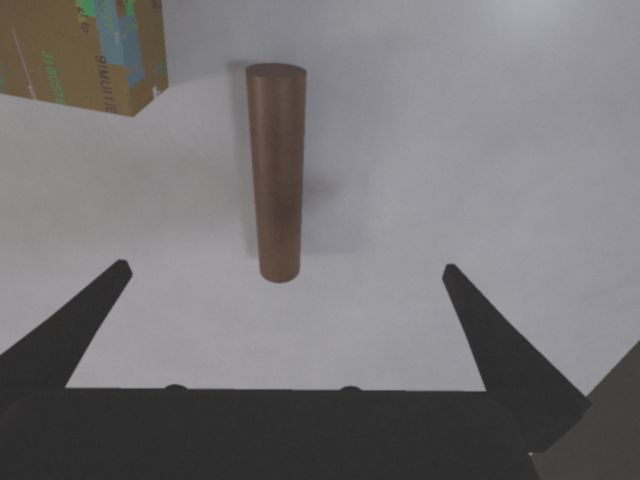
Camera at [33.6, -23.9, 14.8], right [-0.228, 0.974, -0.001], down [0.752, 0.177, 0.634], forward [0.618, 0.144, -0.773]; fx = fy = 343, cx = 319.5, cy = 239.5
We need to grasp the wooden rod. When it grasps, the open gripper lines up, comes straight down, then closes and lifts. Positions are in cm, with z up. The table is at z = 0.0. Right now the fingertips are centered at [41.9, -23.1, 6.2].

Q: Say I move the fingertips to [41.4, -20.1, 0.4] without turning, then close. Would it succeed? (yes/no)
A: yes

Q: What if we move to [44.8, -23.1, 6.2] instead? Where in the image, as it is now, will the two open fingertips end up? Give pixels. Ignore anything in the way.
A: [138, 317] and [411, 320]

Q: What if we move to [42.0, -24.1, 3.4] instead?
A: [136, 215] and [403, 219]
